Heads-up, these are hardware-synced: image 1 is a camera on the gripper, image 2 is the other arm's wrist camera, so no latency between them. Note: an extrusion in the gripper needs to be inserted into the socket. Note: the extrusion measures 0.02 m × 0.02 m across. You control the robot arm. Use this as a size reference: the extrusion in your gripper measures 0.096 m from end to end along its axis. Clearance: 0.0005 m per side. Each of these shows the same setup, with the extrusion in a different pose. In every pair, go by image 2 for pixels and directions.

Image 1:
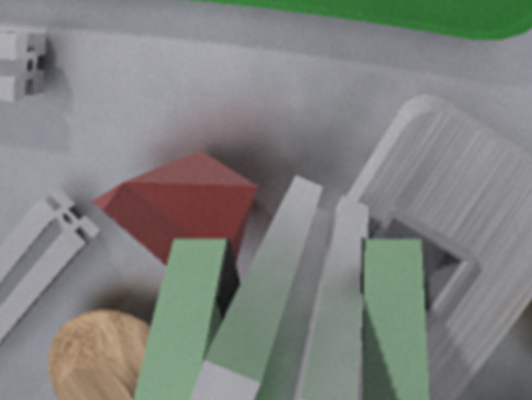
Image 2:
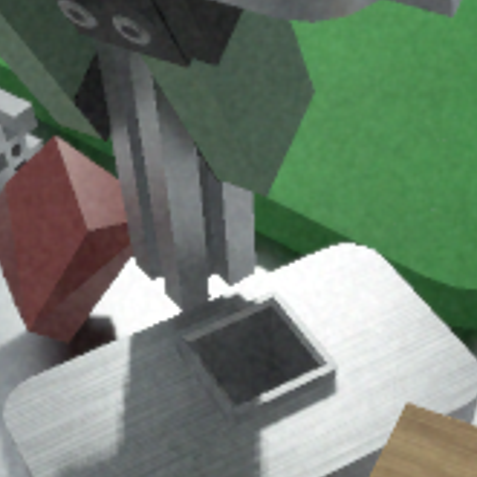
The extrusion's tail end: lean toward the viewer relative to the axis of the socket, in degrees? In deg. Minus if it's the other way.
0.0

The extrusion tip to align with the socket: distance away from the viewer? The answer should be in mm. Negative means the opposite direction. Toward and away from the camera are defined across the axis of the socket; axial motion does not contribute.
-25

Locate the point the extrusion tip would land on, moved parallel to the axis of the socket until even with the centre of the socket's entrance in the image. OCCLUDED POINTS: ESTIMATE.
(195, 273)

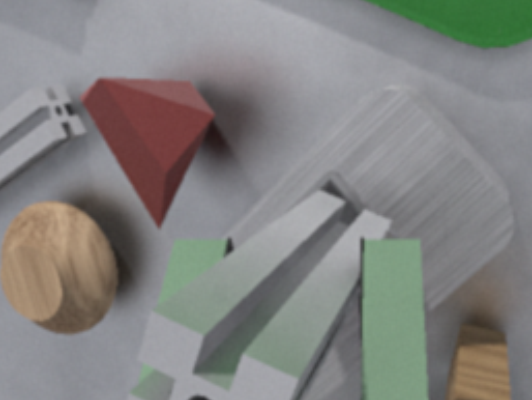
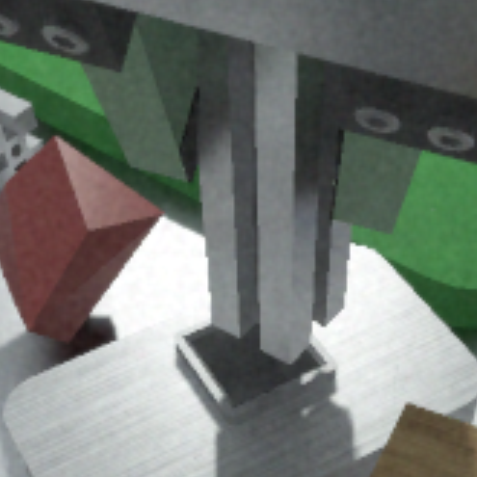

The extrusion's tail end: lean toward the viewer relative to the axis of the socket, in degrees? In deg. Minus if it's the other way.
-1.8

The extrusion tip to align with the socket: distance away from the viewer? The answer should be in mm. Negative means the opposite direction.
-1

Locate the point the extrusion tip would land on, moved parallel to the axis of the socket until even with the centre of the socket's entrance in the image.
(279, 346)

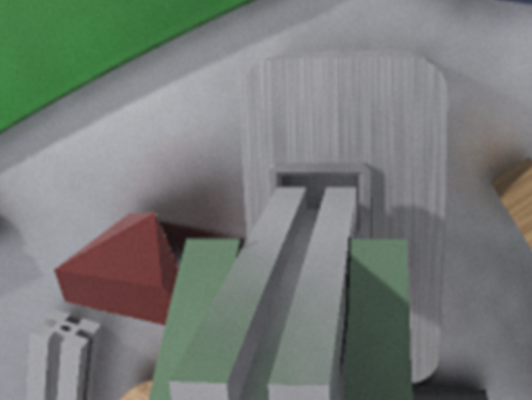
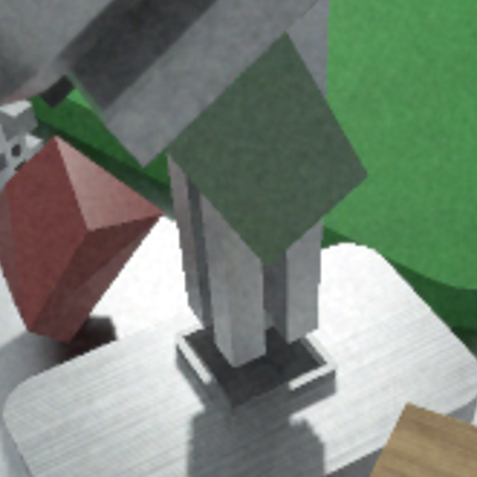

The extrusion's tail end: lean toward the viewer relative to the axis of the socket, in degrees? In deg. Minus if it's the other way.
0.0

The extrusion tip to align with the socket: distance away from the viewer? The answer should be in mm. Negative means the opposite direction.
0

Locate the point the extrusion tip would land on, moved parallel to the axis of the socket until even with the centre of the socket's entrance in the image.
(254, 350)

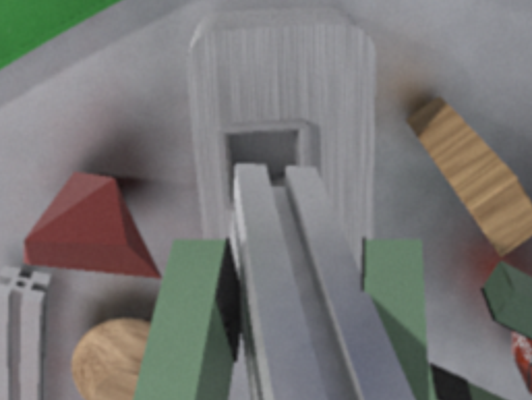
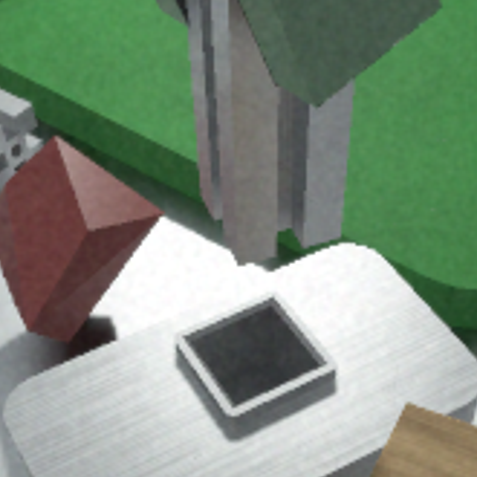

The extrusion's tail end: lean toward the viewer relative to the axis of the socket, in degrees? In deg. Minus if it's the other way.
2.3

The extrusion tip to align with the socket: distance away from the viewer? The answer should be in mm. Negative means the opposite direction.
-2

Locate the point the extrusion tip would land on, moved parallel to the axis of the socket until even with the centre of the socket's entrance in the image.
(273, 343)

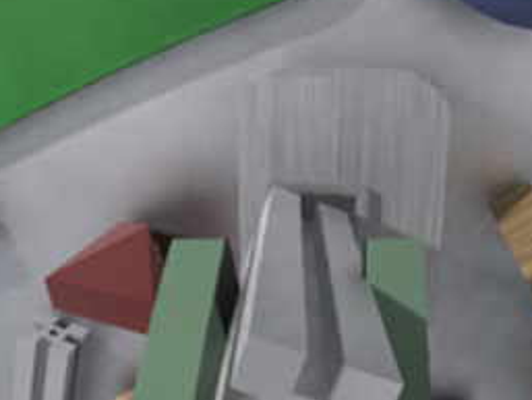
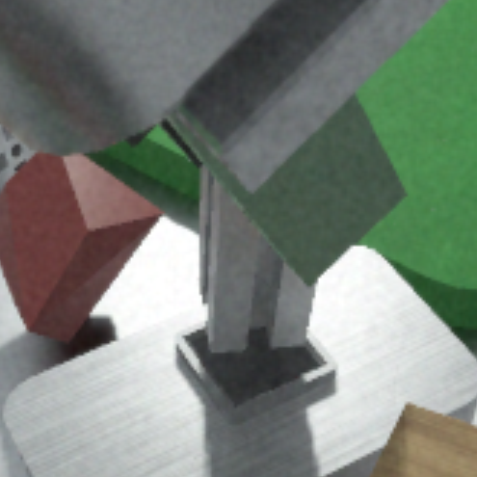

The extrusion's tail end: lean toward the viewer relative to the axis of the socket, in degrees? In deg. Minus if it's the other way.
4.4

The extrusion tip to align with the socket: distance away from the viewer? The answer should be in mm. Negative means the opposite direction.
-5

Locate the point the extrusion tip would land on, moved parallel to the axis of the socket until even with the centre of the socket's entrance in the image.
(251, 333)
